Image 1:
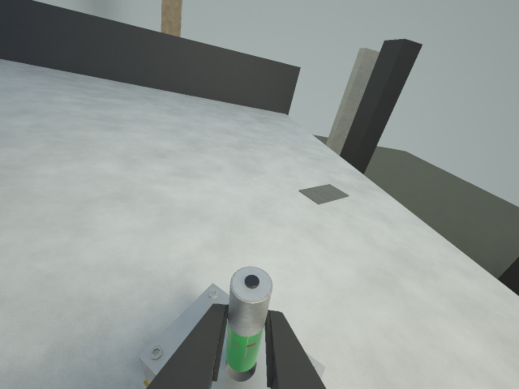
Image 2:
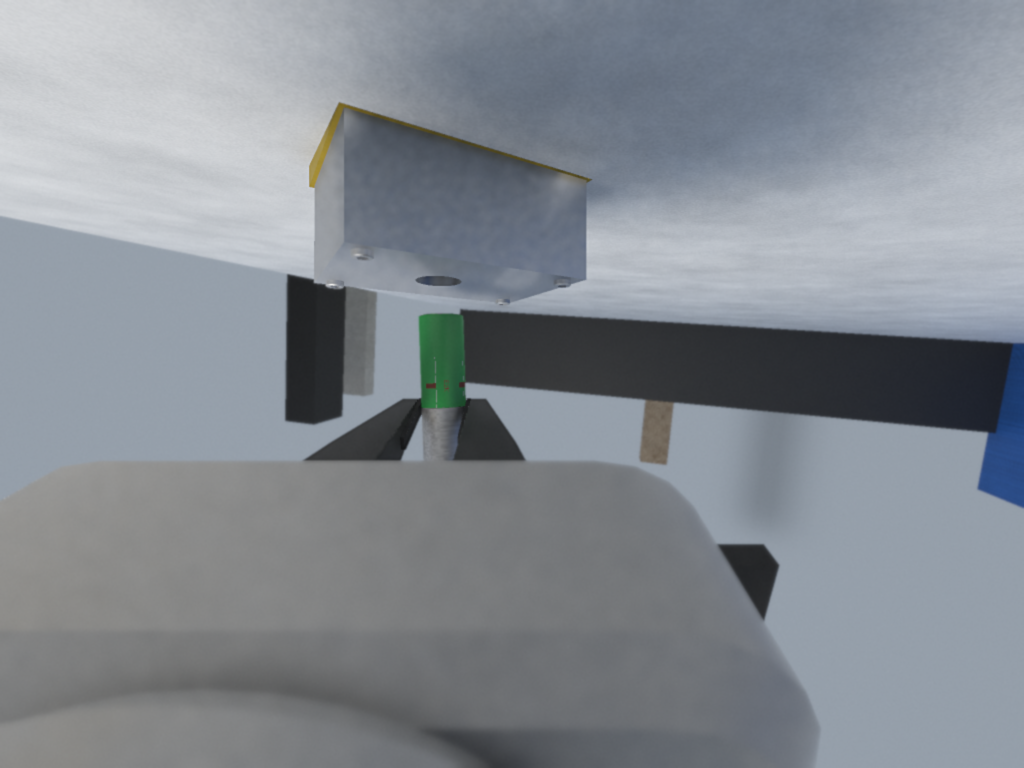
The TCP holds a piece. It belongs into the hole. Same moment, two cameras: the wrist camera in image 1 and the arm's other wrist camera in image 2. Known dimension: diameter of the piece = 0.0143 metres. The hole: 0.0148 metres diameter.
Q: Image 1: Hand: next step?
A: Move the piece 0.7 mm to the right and 0.7 mm further from the camera. Then guide it straight in.
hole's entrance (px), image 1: x=241, y=362
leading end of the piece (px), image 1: x=241, y=353
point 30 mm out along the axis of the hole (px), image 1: x=248, y=331
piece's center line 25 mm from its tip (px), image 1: x=245, y=323
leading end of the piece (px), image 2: x=440, y=315
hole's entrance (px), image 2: x=438, y=281
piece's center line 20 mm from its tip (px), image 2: x=442, y=377
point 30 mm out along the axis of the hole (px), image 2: x=438, y=374
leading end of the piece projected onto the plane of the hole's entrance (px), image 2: x=440, y=280
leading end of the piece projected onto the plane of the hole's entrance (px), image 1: x=239, y=364
